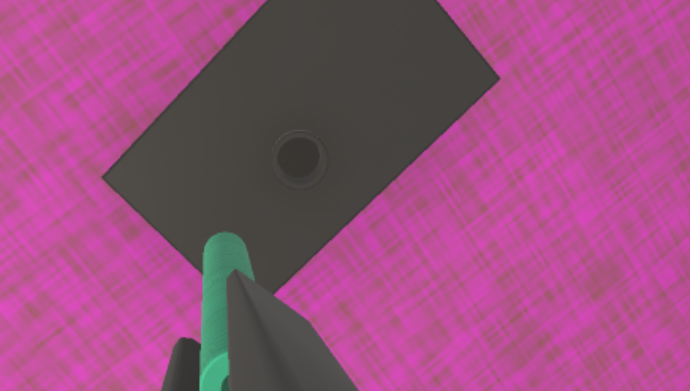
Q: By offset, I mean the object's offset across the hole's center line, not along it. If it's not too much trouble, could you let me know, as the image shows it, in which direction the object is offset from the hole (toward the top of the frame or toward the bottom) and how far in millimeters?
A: Toward the bottom of the frame, 22.4 mm
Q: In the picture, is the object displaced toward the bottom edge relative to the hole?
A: Yes
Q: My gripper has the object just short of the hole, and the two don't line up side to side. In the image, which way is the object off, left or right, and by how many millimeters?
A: Left, 19.5 mm
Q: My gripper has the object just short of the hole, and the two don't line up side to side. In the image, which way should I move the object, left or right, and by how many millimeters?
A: Right, 19.5 mm
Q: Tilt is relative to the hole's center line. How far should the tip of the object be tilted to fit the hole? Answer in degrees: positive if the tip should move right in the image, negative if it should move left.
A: +6°
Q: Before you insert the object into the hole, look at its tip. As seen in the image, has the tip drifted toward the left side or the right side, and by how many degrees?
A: The left side, 6 degrees
